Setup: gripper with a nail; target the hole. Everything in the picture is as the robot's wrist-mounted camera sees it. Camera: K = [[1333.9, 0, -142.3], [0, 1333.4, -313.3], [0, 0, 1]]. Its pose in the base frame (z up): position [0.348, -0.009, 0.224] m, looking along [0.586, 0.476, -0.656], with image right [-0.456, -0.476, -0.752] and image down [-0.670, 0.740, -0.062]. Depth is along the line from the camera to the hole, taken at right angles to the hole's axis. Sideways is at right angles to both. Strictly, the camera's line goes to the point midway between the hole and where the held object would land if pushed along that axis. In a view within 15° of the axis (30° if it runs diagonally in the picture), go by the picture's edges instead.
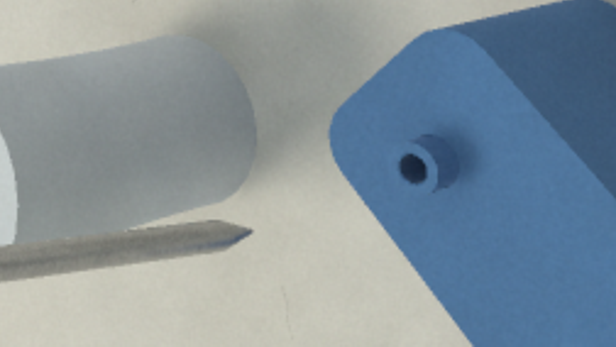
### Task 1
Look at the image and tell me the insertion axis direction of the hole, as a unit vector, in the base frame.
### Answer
[0.00, 0.00, -1.00]
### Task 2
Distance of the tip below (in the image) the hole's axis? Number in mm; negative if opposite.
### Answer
+0.3
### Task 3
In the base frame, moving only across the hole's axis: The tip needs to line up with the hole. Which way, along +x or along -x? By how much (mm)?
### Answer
+x, 0.4 mm
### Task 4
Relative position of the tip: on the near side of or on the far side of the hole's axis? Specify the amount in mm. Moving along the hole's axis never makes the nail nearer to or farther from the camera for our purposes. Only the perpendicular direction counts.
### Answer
Near side, 0.5 mm
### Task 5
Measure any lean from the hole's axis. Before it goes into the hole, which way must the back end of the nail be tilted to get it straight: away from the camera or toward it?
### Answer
The back end must be tilted 8° toward the camera.
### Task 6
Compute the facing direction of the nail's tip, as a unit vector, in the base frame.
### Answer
[-0.17, -0.09, -0.98]
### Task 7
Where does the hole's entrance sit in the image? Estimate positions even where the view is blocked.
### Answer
(412, 169)
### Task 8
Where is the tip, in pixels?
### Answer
(251, 231)
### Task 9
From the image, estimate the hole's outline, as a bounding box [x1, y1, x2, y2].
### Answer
[398, 154, 426, 184]
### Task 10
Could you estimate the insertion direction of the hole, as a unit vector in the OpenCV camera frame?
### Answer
[0.75, 0.06, 0.66]
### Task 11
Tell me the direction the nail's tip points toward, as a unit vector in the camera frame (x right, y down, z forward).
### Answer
[0.86, 0.11, 0.50]
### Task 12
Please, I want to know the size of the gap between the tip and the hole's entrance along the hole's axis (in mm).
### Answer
37.9 mm
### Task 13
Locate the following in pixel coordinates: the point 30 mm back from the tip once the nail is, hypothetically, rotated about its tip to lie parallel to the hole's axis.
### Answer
(74, 296)
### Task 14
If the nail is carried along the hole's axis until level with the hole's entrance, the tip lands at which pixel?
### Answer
(416, 170)
